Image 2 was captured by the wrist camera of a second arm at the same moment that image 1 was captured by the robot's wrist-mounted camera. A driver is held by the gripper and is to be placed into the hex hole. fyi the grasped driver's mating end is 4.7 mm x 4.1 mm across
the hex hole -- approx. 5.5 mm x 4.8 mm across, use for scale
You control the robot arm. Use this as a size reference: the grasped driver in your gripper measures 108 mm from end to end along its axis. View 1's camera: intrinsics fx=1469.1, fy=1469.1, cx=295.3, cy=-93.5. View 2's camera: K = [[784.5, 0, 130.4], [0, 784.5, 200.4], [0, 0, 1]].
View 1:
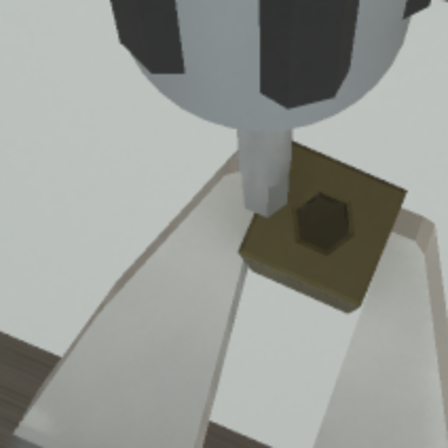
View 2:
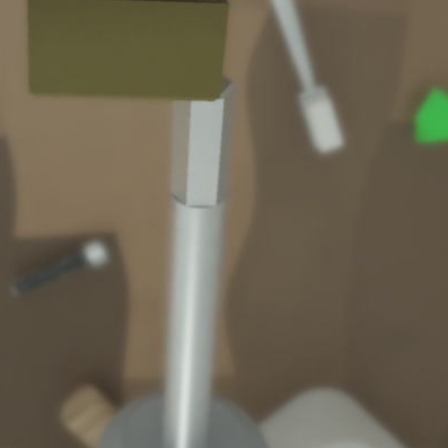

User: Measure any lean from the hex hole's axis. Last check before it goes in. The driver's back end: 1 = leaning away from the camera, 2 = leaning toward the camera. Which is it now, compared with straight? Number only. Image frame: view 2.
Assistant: 1
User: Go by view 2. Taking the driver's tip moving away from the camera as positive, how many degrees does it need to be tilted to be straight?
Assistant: 11°
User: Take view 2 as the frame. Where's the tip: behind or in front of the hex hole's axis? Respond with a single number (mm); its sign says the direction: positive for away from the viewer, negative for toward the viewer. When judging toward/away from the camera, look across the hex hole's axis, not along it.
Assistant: +1
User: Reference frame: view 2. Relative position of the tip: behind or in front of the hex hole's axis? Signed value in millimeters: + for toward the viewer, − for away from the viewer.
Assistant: -1
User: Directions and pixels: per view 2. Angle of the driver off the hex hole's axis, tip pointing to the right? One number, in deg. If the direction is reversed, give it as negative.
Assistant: -2
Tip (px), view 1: [264, 194]
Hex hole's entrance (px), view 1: [323, 220]
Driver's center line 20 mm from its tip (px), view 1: [264, 125]
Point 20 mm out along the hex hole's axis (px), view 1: [326, 202]
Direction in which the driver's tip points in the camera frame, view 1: [-0.02, 0.46, 0.89]
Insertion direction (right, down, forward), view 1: [0.01, 0.28, 0.96]
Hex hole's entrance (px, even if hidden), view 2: [123, 73]
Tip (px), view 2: [205, 81]
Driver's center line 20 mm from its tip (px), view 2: [194, 280]
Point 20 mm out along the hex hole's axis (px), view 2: [114, 301]
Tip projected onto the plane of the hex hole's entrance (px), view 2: [205, 75]
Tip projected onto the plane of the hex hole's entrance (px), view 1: [264, 195]
